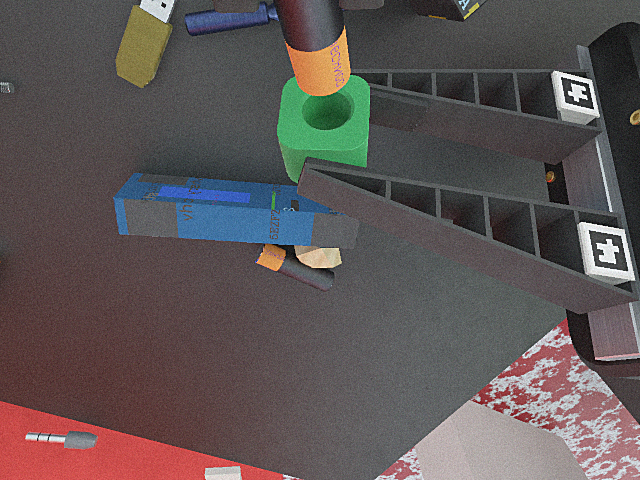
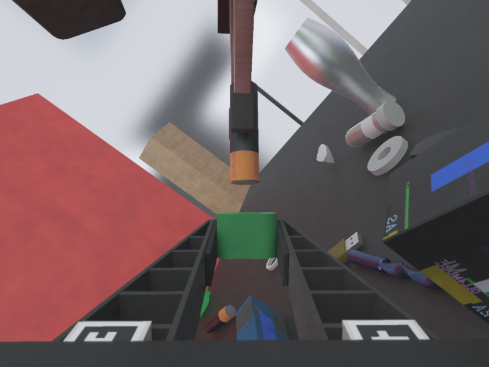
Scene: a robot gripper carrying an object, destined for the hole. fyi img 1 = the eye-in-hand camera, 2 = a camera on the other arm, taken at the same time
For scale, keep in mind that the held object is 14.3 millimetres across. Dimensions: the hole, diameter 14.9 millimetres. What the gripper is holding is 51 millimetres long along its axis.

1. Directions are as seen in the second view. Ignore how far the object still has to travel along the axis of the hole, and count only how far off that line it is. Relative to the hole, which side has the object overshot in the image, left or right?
Left
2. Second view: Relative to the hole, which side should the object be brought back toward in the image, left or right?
Right
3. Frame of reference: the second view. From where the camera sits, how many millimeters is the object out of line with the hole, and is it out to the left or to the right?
2 mm, to the left
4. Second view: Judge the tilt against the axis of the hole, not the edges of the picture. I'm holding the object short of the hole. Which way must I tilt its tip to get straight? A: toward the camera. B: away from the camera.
B
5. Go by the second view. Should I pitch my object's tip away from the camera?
Yes.
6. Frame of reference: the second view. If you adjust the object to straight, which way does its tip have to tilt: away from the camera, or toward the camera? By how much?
Away from the camera, 6 degrees
